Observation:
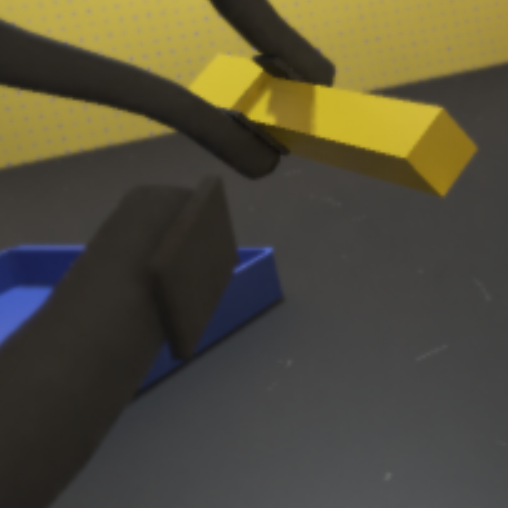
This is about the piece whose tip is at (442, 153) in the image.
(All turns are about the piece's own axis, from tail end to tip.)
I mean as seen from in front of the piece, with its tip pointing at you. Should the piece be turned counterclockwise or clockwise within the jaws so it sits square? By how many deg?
counterclockwise, 5°
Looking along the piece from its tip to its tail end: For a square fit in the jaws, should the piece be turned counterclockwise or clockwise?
counterclockwise
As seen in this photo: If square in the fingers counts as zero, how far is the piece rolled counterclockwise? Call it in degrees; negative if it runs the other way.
-5
